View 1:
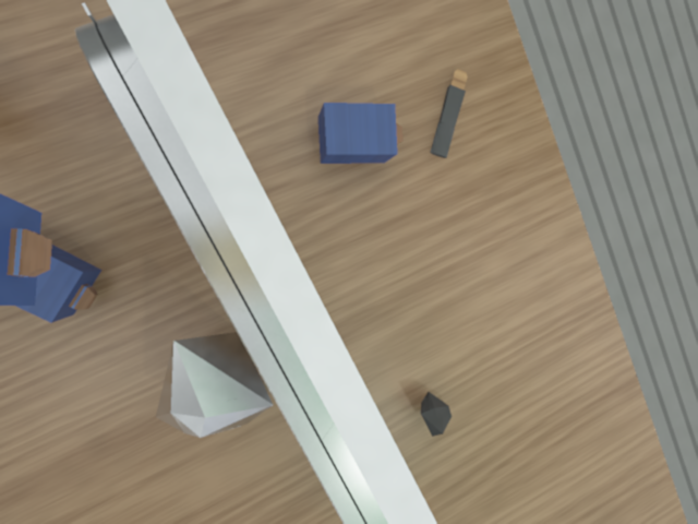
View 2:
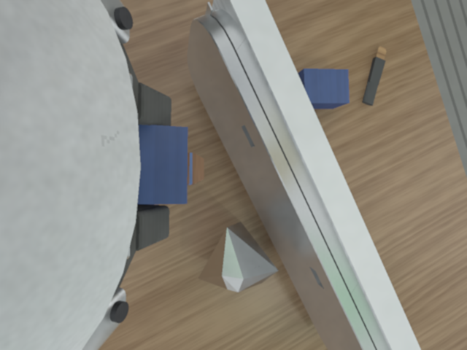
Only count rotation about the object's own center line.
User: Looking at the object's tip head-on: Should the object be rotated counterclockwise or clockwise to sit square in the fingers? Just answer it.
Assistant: counterclockwise

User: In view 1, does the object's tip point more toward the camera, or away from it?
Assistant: toward

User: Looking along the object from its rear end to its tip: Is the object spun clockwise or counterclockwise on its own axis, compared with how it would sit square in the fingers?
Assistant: counterclockwise

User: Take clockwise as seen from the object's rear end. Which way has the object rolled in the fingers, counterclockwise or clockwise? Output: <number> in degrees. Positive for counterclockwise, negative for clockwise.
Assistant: 8
